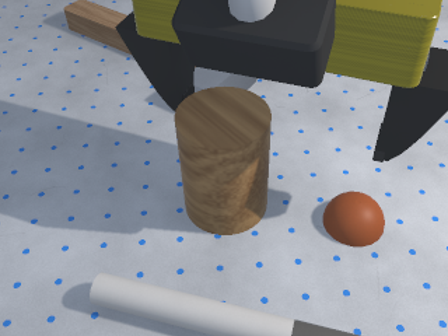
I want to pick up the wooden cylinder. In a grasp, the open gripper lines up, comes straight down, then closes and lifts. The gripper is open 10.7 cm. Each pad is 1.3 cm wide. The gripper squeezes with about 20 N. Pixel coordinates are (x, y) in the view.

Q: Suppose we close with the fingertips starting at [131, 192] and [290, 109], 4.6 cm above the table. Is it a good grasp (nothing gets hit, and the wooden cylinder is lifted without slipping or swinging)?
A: Yes.
